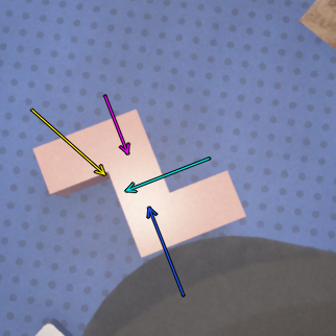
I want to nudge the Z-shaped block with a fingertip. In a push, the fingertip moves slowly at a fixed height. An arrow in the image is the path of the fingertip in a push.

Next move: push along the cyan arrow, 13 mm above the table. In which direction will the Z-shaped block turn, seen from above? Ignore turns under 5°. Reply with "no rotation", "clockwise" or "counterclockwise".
no rotation
